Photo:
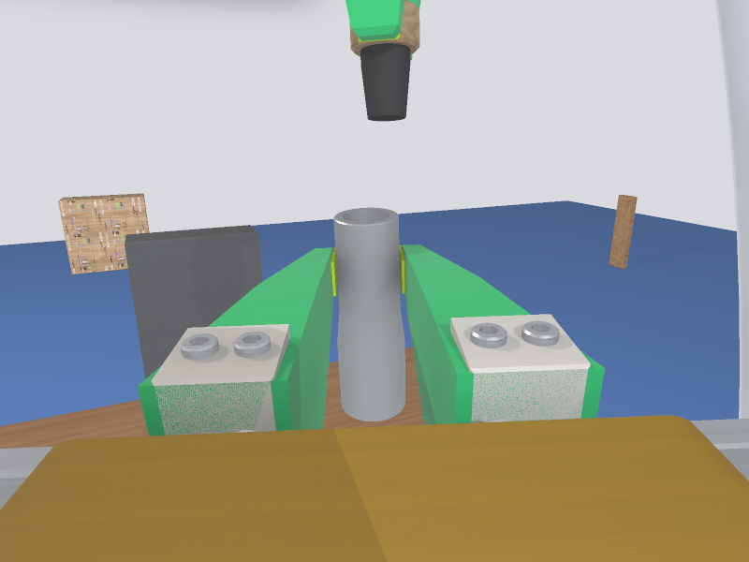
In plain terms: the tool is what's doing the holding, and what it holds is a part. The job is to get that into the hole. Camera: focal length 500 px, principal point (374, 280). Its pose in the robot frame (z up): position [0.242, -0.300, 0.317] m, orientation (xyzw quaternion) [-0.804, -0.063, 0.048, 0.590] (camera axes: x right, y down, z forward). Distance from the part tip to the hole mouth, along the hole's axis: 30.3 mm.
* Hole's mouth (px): (366, 215)
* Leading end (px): (386, 118)
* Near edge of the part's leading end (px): (387, 115)
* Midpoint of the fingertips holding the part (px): (384, 51)
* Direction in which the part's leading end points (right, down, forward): [0.03, 0.99, 0.16]
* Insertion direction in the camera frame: [0.03, 0.92, 0.39]
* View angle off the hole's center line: 75 deg
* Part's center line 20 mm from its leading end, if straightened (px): (385, 45)
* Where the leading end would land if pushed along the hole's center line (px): (388, 215)
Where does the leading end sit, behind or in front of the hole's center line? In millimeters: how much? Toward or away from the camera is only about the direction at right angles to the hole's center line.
In front, 1 mm
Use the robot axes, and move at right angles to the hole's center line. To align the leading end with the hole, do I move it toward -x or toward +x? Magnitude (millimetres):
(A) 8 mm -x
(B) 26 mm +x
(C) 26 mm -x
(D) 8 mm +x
A
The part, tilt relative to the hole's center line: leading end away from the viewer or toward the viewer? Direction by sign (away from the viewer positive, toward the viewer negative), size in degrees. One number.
-13
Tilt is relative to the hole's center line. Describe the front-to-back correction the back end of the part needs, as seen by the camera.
Leaning toward the camera
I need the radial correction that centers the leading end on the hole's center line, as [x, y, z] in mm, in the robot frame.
[-7.5, -0.5, -0.2]
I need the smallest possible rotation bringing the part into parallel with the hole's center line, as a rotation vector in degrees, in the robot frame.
[13, 2, 0]
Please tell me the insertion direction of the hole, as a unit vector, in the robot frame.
[0.02, 0.10, -1.00]
